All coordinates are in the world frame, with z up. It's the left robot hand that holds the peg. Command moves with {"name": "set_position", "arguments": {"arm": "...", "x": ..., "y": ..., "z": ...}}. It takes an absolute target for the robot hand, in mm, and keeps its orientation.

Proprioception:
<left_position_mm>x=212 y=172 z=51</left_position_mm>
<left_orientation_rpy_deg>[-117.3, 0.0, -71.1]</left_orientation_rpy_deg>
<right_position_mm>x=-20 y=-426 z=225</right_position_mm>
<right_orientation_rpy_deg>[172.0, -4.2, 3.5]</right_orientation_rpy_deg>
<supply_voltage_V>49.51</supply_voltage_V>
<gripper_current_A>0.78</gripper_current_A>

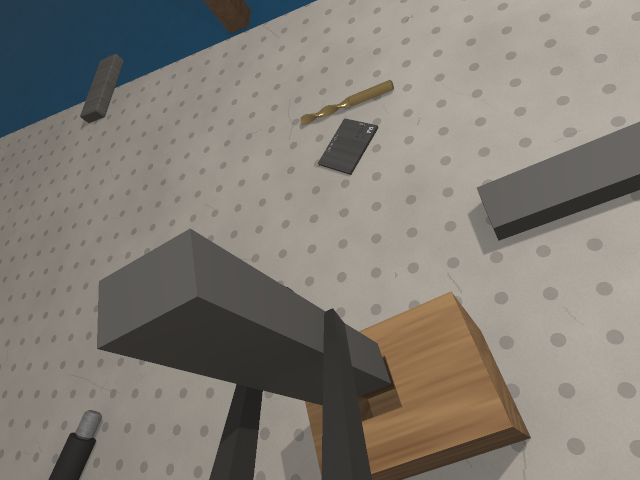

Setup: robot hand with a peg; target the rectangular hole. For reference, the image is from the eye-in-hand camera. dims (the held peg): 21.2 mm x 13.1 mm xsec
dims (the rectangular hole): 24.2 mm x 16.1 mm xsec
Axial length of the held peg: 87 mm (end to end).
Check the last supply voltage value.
49.51 V

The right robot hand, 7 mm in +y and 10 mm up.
{"name": "set_position", "arguments": {"arm": "right", "x": -20, "y": -419, "z": 235}}
